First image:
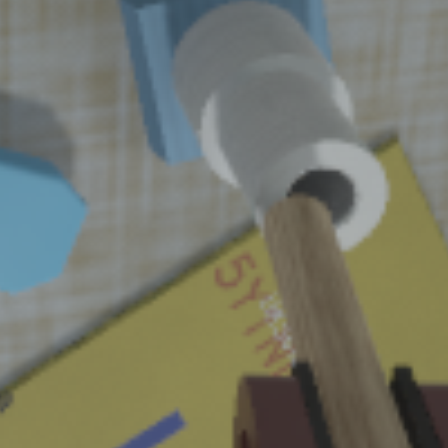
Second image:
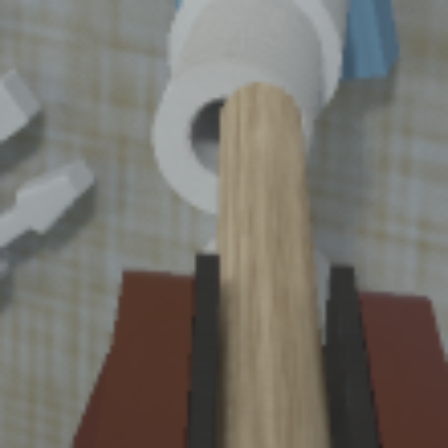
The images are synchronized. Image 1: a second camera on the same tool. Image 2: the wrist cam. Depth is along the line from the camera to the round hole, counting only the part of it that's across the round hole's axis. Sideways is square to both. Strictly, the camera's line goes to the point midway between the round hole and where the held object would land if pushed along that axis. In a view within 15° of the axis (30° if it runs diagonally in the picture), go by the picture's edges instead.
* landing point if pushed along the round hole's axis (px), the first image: (294, 221)
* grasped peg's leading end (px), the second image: (260, 121)
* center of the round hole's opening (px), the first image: (321, 200)
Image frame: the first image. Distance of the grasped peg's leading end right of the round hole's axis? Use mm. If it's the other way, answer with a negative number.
-3.7
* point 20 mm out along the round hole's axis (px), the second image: (202, 245)
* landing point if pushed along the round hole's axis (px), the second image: (261, 118)
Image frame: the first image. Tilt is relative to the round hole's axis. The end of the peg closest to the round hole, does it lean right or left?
It leans right.
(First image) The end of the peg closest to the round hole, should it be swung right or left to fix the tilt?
It should be swung left.
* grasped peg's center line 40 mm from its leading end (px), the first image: (352, 410)
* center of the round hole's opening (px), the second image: (230, 141)
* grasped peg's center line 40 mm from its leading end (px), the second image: (268, 374)
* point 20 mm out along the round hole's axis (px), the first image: (370, 282)
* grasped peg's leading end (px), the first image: (296, 224)
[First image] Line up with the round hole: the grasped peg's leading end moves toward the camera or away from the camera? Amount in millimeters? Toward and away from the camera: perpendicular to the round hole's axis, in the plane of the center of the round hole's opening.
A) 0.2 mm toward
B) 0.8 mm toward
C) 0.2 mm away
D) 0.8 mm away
B
